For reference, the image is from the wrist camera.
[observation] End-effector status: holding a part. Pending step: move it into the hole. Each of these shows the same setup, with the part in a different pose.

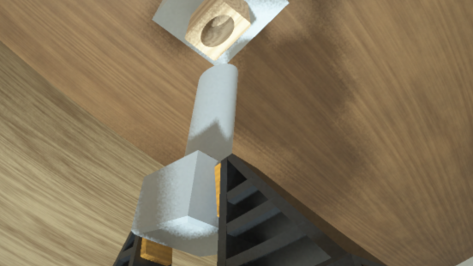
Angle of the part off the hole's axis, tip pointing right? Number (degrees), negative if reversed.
2.5
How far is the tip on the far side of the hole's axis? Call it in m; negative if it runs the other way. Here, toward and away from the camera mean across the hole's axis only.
0.0030
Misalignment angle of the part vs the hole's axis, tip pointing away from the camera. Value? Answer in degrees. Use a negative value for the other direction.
-11.0
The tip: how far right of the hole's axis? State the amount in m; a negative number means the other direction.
0.0017
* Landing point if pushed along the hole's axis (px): (220, 37)
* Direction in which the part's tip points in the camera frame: [0.12, -0.69, 0.71]

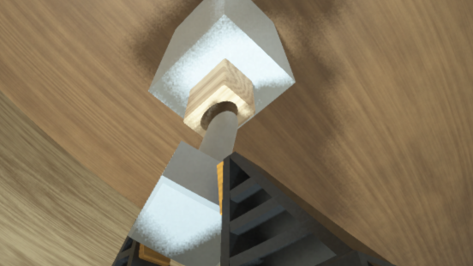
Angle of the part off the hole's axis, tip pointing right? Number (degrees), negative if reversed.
7.1
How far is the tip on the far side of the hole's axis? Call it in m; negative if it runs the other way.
0.0021
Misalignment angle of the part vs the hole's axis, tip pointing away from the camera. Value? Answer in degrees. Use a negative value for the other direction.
10.9
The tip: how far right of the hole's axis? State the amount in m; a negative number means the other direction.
0.0016
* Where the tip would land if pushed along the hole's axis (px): (222, 121)
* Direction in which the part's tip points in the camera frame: [0.18, -0.28, 0.94]

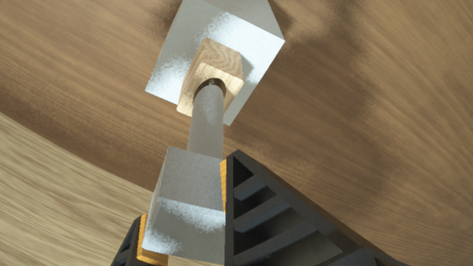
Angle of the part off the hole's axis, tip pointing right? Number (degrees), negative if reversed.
0.0
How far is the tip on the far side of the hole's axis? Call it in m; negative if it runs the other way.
0.0001
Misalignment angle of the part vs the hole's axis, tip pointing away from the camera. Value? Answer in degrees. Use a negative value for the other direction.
0.0
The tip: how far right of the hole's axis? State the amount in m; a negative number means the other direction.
-0.0002
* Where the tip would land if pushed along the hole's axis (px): (208, 96)
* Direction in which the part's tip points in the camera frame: [0.05, -0.49, 0.87]
